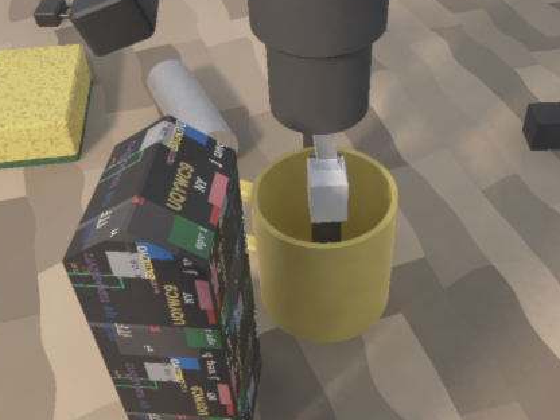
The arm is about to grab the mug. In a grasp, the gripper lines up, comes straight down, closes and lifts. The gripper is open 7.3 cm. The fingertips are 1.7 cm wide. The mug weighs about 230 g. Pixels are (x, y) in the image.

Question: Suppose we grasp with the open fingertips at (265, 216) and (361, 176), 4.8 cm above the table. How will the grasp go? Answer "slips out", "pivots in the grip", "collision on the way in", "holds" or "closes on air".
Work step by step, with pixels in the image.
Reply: Way in: a finger hits the mug at (265, 174).
Answer: collision on the way in
